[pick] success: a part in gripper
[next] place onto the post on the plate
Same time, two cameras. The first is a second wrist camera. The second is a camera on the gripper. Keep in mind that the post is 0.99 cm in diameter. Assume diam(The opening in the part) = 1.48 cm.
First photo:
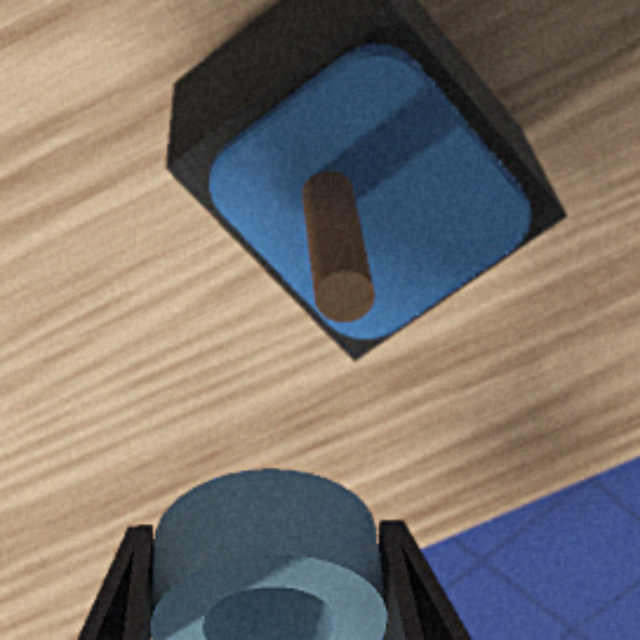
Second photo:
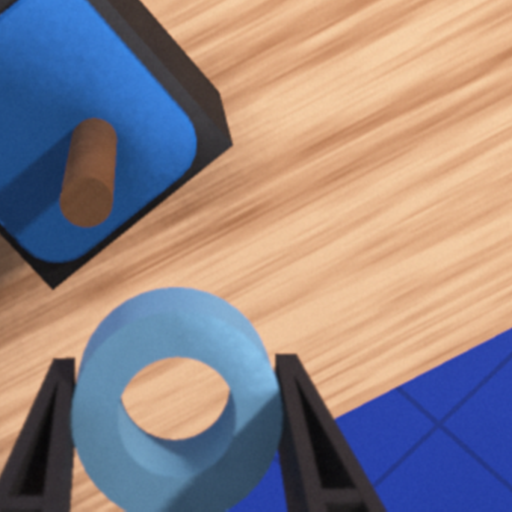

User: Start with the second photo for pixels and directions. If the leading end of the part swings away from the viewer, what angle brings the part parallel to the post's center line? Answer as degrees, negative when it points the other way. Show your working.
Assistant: Leading end at (174, 383)
10 mm back along its center line: (176, 413)
If it were straight, that would be at (177, 428)
The difference has a component of 13.9 px toward the viewer
At about 7.27 px/mm, that's 13.9 / 7.27 = 1.9 mm
Its back end leans asin(1.9 / 10) = 11° that way, so its leading end points away from the viewer
Answer: -11
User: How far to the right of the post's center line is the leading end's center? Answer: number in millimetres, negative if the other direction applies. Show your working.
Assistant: Leading end at (174, 383), post at (86, 202)
Gap along the axis ≈ 55.6 mm
Pushed straight on, it lands at (165, 217)
Its miss has a component of 79.4 px to the right
Scale that way ≈ 5.38 px/mm
Offset = 79.4 / 5.38 = 14.8 mm
Answer: 14.8
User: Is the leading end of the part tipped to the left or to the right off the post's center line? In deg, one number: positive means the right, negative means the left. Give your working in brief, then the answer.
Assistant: Leading end at (174, 383)
10 mm back along its center line: (176, 413)
If it were straight, that would be at (177, 428)
The difference has a component of 1.1 px to the left
At about 7.96 px/mm, that's 1.1 / 7.96 = 0.1 mm
Its back end leans asin(0.1 / 10) = 1° that way, so its leading end points to the right
Answer: 1
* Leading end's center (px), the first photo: (265, 538)
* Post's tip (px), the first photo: (344, 297)
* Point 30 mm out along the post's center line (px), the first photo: (364, 417)
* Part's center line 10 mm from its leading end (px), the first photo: (268, 616)
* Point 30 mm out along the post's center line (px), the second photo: (76, 276)
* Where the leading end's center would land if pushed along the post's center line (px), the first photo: (254, 281)
